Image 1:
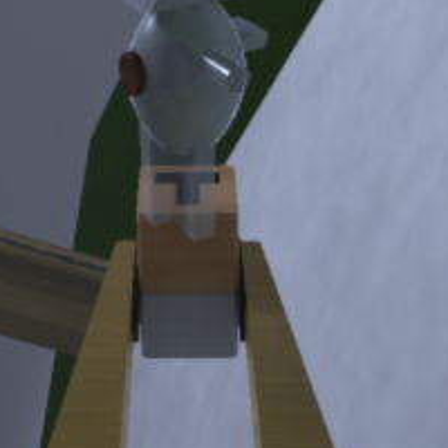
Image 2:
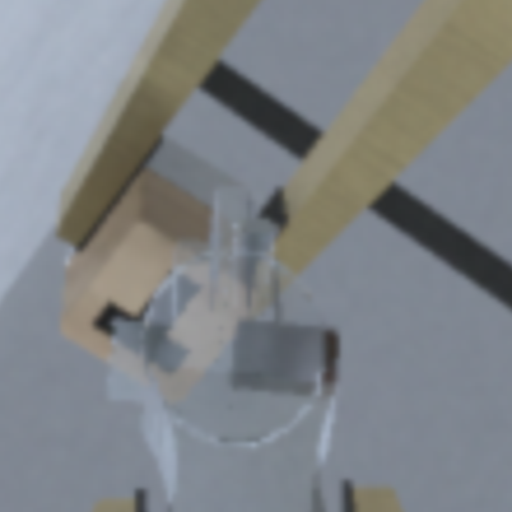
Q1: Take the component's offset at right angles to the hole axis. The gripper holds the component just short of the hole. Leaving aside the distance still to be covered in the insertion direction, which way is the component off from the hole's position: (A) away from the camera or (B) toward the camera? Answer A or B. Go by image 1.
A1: B
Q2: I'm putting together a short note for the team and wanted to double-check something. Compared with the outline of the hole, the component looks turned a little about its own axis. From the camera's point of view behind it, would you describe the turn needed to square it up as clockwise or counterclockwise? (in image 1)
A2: Clockwise
